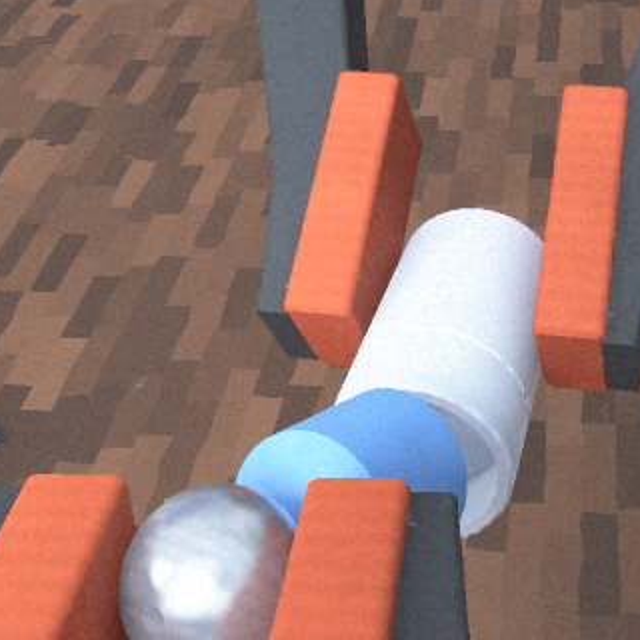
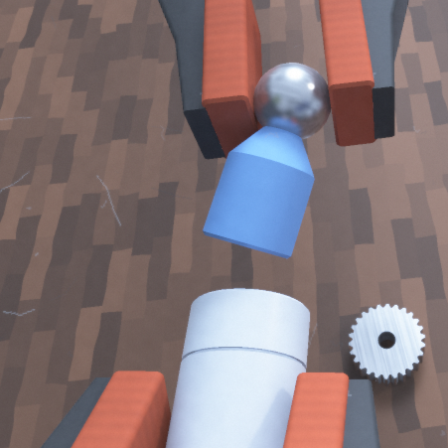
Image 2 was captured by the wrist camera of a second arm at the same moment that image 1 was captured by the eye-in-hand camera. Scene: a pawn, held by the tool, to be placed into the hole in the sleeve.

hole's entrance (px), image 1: (414, 467)
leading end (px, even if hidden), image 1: (395, 469)
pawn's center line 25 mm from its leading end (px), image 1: (203, 588)
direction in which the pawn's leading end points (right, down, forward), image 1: [0.43, -0.01, 0.90]
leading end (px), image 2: (246, 247)
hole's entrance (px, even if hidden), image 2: (251, 309)
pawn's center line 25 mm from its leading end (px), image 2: (294, 94)
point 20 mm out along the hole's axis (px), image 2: (265, 196)
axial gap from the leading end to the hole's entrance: 7.5 mm
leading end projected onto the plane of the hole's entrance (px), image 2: (239, 294)
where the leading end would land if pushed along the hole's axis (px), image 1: (417, 410)
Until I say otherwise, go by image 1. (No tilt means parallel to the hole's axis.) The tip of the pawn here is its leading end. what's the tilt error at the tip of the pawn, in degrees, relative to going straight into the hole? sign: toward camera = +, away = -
-16°
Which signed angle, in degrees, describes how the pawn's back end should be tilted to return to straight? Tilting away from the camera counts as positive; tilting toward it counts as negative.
+16°
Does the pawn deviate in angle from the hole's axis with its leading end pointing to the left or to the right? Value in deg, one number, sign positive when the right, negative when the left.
21
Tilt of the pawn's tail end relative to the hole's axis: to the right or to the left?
left
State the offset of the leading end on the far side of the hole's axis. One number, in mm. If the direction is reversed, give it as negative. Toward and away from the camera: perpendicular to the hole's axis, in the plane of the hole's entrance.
-6.3
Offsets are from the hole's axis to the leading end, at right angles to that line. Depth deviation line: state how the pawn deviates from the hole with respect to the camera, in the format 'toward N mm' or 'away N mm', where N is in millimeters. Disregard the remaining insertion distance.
toward 6.3 mm
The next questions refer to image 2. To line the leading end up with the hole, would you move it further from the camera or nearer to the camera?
further
